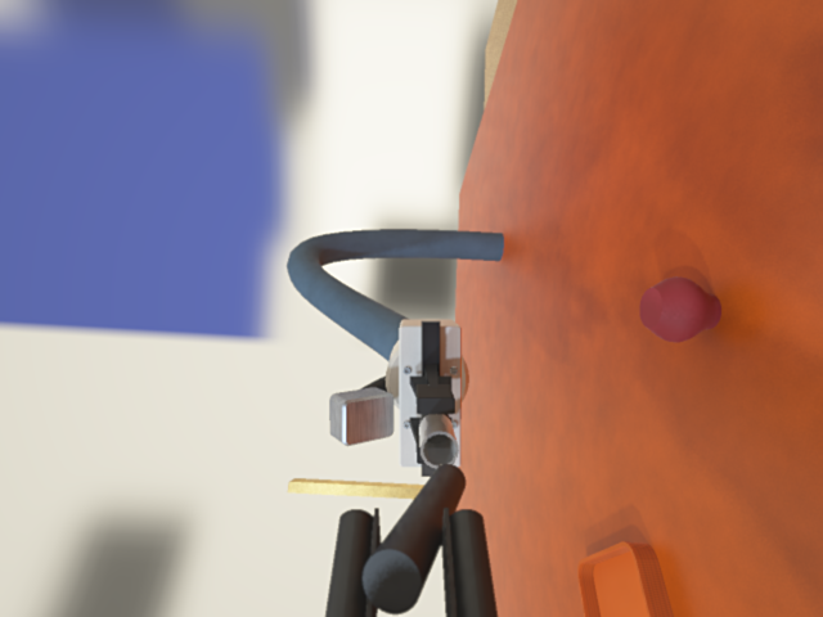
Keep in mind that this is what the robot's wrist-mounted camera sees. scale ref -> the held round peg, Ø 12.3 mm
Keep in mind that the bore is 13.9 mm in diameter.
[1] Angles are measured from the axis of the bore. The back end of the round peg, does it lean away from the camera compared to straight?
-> No

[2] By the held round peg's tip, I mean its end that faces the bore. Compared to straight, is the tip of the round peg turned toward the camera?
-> No

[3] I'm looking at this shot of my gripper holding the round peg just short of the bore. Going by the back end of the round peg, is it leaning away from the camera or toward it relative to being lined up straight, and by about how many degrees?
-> Toward the camera, 11.7°

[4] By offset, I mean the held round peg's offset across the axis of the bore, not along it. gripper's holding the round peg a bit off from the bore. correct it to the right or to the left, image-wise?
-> to the left

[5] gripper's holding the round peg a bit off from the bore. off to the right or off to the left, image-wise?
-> to the right

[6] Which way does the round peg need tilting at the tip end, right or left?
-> Left

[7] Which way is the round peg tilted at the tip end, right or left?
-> Right
